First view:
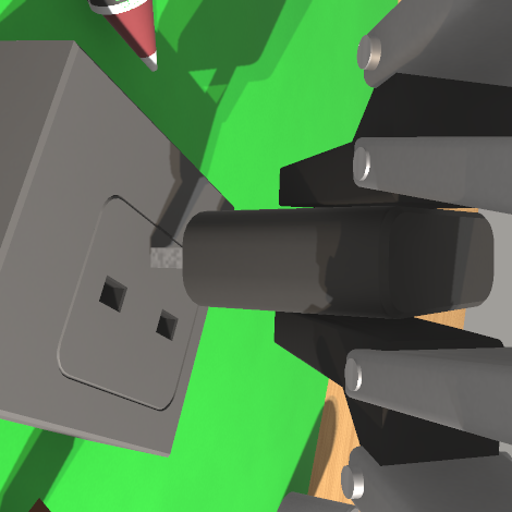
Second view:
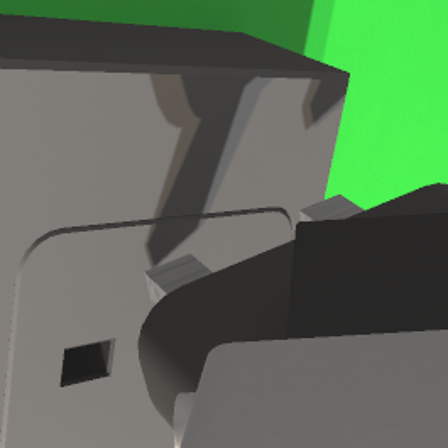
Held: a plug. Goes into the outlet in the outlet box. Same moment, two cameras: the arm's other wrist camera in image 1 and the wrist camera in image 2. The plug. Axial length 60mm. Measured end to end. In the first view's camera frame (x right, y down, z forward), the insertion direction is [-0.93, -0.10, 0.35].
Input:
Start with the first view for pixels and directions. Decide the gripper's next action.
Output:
Swing the plug's rear end 3 deg toward the bottom of the picture and 14 deg further from the camera, pivoting on its tip. Roll it 22 deg clockwise, as seen from its rear end. Move the plug 13 mm toward the bottom of the picture and 12 mm nearer to the camera. Then slide it straight in.
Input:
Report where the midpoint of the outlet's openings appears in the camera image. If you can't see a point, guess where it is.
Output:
(142, 310)
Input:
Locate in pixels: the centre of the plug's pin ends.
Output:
(197, 256)
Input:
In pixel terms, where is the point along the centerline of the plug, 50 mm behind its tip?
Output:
(399, 260)
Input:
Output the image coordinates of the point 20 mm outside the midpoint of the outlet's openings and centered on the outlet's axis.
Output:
(228, 322)
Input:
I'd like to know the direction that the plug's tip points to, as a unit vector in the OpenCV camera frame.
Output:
[-0.83, -0.02, 0.56]
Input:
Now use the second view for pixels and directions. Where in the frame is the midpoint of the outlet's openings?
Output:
(158, 347)
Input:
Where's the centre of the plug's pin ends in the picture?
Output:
(246, 243)
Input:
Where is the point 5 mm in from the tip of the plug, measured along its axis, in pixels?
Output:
(266, 258)
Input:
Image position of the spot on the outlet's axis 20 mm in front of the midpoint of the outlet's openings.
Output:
(266, 414)
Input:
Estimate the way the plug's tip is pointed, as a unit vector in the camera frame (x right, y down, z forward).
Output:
[-0.58, -0.47, 0.67]
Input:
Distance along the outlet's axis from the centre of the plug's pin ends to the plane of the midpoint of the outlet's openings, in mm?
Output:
5 mm
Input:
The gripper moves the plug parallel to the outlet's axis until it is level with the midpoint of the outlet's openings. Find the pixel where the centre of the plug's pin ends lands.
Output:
(221, 230)
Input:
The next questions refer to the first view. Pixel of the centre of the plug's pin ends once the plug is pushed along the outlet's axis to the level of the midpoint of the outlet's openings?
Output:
(178, 254)
